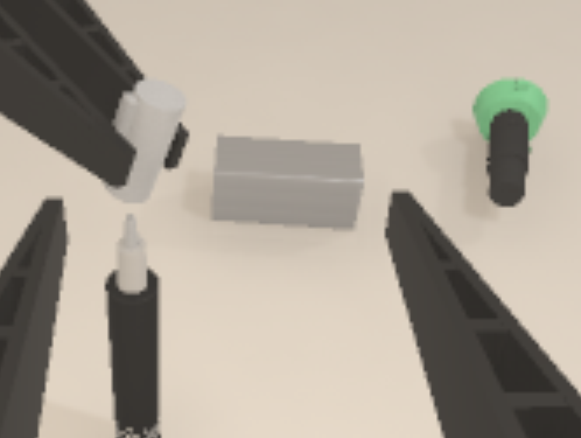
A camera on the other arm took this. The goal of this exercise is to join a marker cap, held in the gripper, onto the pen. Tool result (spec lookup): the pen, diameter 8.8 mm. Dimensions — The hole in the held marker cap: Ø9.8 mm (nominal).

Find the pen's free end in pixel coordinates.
[130, 216]
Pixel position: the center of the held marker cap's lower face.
[127, 187]
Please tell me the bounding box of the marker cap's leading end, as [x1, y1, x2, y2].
[103, 171, 150, 204]
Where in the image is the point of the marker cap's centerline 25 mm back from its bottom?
[155, 109]
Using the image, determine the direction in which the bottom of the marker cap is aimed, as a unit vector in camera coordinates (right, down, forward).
[-0.31, 0.71, 0.64]
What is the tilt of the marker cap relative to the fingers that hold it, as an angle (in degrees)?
91°
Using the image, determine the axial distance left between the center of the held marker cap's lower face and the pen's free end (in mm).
11.4 mm
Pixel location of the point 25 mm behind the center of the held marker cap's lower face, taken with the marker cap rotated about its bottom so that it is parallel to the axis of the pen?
[124, 106]
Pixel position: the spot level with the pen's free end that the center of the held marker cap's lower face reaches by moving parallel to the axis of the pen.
[128, 220]
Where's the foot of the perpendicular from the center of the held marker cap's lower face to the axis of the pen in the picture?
[129, 184]
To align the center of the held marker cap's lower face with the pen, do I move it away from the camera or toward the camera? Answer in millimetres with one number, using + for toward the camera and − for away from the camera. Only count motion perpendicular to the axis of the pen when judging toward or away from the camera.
-1.6
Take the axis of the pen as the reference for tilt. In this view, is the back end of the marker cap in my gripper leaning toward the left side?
No
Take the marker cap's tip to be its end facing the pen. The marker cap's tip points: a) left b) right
a
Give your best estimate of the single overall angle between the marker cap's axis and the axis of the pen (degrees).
18°
